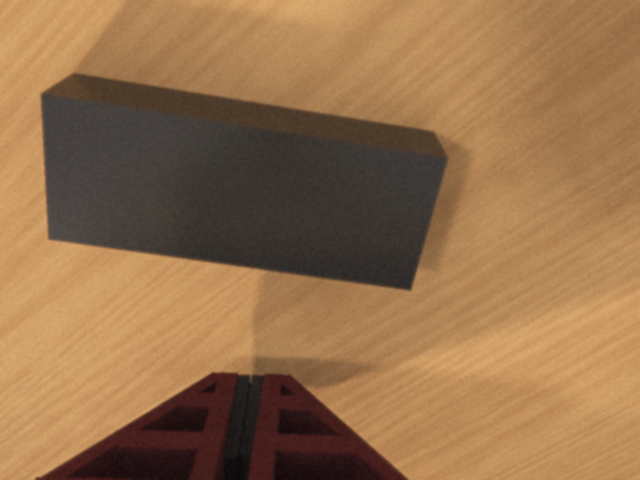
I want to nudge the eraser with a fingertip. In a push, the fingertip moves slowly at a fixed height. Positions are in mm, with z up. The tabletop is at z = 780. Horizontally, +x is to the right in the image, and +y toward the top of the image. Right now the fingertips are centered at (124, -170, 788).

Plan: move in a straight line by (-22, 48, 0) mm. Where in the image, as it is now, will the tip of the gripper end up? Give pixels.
(95, 182)

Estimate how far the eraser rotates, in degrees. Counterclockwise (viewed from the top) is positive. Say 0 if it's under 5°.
-31

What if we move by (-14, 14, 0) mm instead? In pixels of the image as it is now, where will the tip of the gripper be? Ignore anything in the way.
(173, 351)

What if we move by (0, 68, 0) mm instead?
(226, 51)
